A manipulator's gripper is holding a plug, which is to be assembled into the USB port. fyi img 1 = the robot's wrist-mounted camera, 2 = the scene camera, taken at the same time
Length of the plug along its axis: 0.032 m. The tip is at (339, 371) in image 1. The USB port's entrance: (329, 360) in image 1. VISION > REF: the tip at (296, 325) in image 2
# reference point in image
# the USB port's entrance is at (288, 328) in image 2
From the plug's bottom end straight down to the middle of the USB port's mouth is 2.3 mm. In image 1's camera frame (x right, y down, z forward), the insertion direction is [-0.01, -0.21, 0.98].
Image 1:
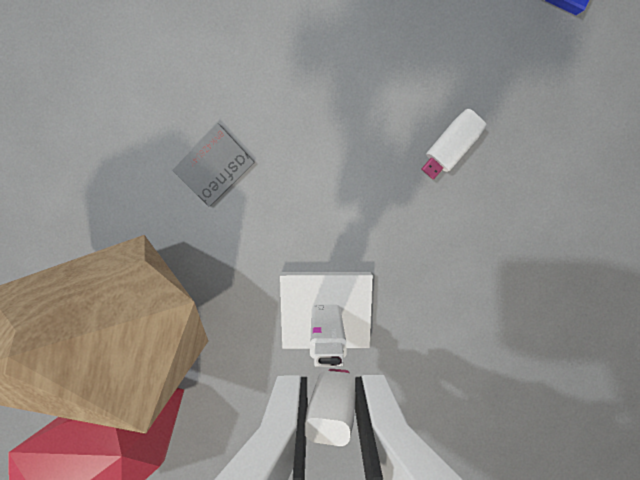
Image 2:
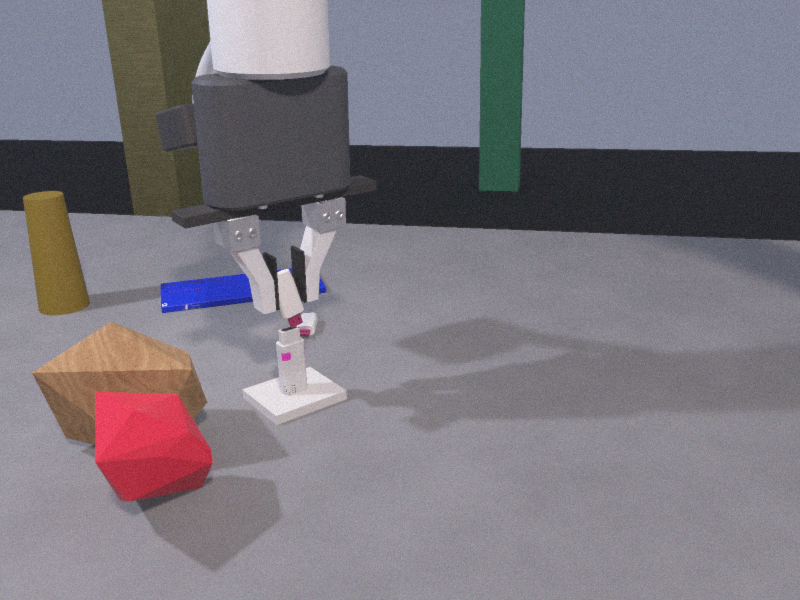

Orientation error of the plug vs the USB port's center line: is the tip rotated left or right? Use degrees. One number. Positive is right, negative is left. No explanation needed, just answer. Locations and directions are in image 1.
9.1
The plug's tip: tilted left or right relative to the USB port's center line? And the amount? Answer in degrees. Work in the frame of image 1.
9.1° right
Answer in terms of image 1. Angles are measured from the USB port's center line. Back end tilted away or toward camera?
toward
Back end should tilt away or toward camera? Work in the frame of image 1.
away
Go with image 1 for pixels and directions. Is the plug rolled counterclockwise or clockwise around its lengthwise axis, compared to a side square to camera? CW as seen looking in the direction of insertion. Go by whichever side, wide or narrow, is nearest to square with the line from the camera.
Counterclockwise
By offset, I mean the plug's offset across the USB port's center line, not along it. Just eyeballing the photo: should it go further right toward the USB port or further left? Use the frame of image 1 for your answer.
It should go further left.
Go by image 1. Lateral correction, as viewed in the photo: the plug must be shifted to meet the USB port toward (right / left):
Left
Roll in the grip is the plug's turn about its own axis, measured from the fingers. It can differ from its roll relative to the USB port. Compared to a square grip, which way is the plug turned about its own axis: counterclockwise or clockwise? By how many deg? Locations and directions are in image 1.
0.9° clockwise
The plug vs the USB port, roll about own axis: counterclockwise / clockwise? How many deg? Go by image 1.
0.0°
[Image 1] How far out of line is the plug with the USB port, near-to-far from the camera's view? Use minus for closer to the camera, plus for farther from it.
+3.5 mm
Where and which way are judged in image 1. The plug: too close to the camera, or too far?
Too far
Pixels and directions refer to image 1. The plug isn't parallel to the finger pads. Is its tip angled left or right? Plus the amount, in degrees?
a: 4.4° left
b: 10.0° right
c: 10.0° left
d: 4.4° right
b
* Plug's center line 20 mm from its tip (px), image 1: (332, 403)
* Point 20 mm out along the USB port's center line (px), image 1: (331, 400)
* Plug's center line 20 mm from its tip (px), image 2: (285, 293)
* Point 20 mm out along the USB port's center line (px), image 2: (286, 296)
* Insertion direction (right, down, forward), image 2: [0.03, 0.93, 0.36]
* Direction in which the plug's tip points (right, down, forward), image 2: [0.28, 0.91, 0.31]
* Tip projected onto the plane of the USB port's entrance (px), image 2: (297, 328)
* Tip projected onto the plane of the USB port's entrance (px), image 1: (338, 367)
